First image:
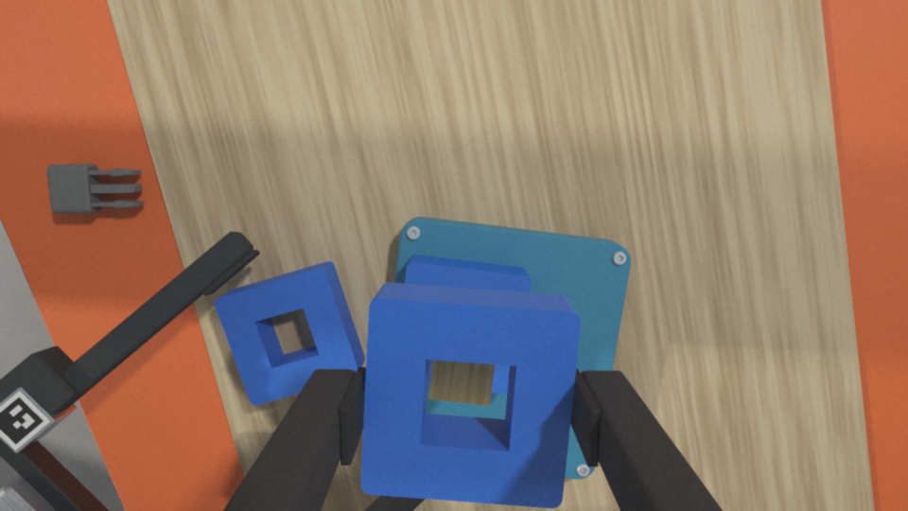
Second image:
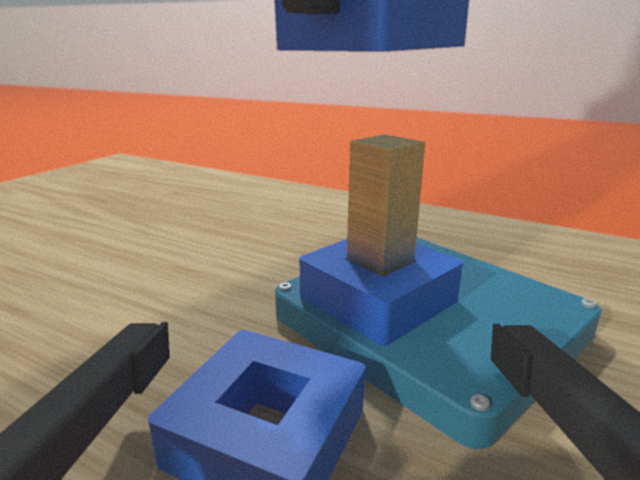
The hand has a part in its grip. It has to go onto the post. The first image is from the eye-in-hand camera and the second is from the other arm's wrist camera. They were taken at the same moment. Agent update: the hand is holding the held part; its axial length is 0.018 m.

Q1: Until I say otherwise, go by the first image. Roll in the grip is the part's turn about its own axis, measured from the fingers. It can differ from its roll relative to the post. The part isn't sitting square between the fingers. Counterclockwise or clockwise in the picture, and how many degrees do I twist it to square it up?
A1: Counterclockwise, 4°

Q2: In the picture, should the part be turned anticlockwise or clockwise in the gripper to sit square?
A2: anticlockwise

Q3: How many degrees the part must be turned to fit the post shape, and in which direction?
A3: 3° clockwise

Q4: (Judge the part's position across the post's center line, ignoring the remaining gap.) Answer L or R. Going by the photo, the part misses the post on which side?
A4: R

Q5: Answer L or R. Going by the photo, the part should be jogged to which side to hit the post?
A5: L

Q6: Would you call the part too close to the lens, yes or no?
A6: Yes
